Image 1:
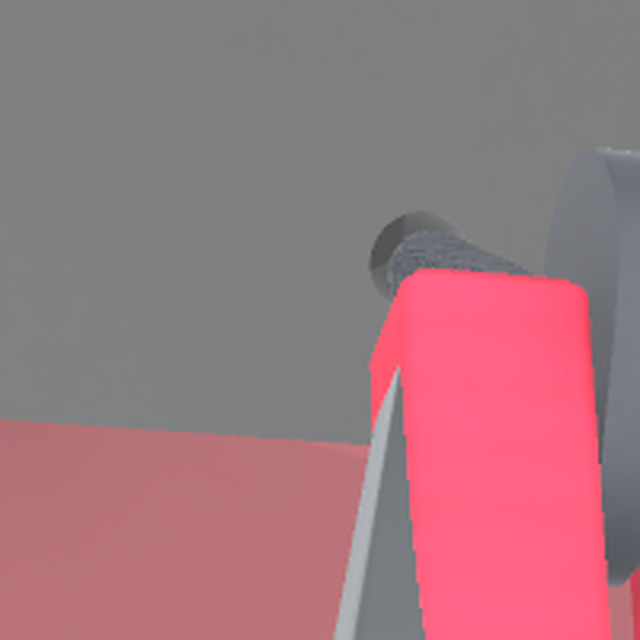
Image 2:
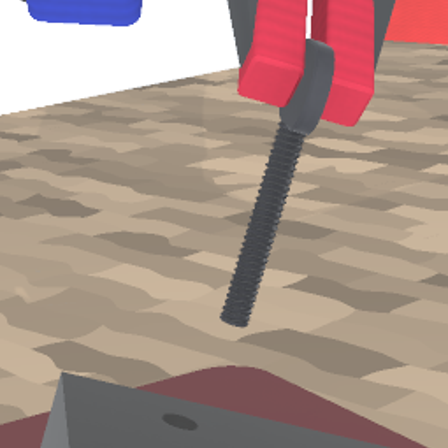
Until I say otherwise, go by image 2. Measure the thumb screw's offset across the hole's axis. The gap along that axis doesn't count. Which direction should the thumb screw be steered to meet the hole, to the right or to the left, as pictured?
It should be steered to the left.

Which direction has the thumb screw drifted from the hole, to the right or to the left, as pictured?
It has drifted to the right.
